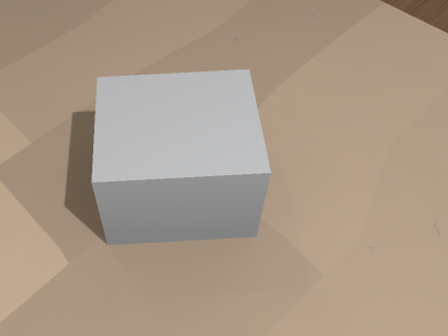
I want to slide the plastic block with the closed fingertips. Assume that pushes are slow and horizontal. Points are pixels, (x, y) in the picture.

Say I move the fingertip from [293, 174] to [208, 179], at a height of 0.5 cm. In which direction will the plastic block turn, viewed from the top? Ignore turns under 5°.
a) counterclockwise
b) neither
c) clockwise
b
